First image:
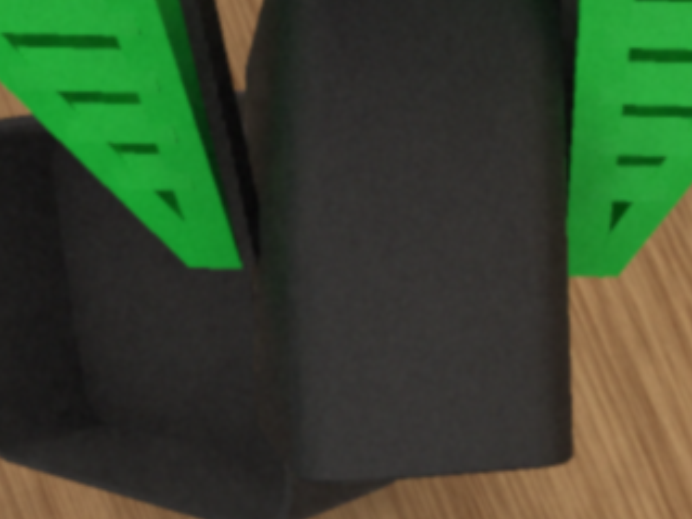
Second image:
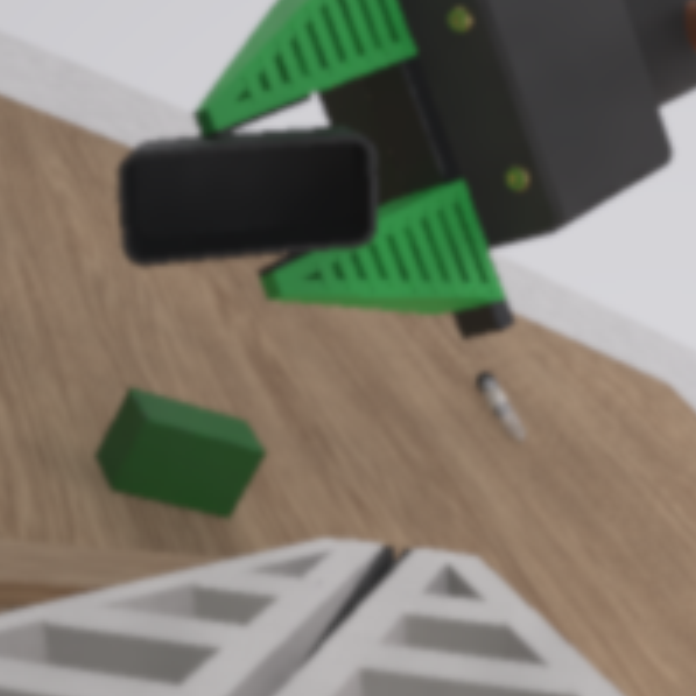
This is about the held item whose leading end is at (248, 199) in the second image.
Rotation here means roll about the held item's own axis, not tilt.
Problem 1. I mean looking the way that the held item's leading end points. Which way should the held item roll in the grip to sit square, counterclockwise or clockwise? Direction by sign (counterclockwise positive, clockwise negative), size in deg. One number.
-19
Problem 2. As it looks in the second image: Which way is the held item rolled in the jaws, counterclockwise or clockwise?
Clockwise
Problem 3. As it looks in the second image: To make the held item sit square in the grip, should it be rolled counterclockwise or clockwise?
Counterclockwise
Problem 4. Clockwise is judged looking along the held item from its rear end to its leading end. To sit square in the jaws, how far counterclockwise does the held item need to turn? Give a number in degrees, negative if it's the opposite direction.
-19
